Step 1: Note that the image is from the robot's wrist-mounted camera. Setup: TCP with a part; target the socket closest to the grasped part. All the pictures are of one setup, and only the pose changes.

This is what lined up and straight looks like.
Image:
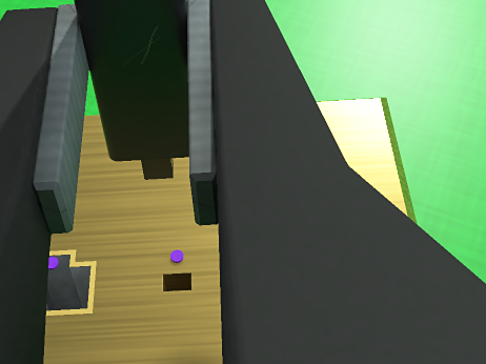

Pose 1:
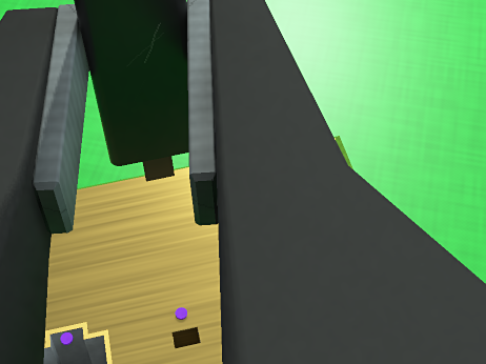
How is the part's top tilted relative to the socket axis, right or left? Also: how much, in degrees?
0°
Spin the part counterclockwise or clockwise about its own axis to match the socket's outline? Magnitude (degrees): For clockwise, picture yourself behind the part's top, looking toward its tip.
0°
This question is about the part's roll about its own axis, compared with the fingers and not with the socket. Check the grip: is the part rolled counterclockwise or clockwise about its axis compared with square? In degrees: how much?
counterclockwise, 10°
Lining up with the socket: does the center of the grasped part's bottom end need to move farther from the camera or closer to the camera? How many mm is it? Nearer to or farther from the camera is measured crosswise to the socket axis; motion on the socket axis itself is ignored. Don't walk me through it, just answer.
farther, 0.1 mm
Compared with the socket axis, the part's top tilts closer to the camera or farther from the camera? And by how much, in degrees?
0°
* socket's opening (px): [186, 337]

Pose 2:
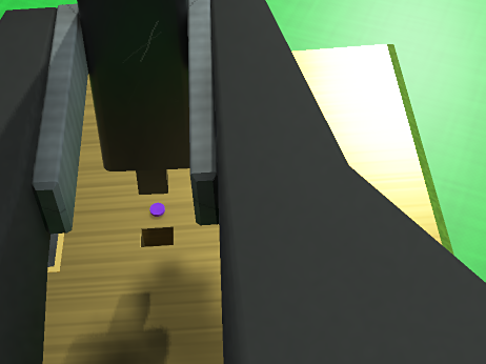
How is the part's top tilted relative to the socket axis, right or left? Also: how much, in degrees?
right, 3°
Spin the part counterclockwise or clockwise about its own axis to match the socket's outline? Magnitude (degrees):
0°
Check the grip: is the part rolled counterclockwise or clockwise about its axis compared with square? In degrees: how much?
0°
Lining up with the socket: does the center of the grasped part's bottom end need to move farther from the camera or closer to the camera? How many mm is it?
closer, 0.9 mm
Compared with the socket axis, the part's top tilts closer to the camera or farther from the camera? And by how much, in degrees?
farther, 3°
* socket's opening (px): [156, 236]

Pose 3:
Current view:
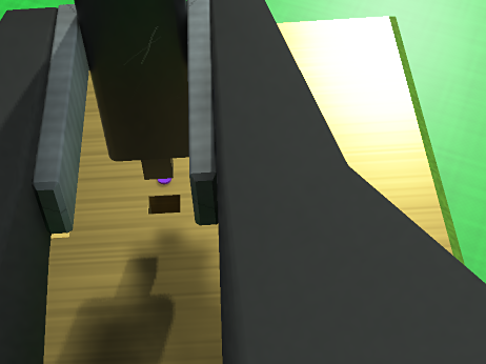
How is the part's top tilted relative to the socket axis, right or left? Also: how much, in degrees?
0°
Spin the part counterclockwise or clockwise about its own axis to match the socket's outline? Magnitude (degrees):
0°
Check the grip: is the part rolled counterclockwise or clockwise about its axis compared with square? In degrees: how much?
0°
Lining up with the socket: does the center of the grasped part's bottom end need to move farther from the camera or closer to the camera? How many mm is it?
farther, 0.2 mm
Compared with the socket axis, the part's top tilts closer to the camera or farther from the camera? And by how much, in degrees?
0°
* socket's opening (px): [164, 204]

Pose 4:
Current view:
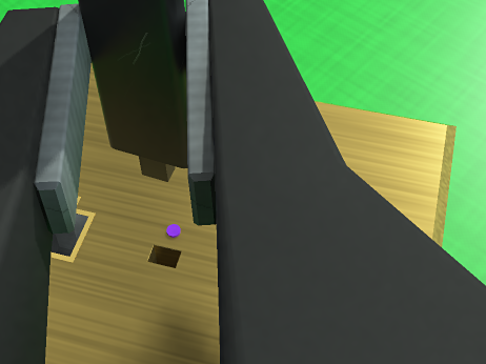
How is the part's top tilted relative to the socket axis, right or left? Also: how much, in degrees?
0°
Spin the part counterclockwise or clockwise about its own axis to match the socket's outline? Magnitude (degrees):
counterclockwise, 5°
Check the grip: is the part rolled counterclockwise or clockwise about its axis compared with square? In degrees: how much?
clockwise, 23°
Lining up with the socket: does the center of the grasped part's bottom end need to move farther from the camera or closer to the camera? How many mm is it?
closer, 0.2 mm
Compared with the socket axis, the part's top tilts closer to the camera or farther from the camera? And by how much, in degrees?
0°
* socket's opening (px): [164, 256]

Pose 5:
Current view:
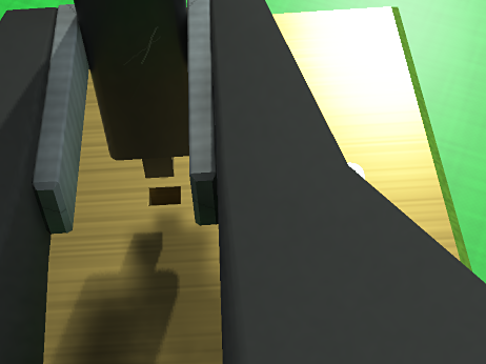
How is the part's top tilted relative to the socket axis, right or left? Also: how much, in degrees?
0°
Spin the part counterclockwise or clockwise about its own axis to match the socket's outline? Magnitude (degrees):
0°
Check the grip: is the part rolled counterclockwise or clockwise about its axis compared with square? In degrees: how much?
0°
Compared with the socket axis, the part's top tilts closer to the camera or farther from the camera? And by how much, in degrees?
0°
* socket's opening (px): [164, 195]
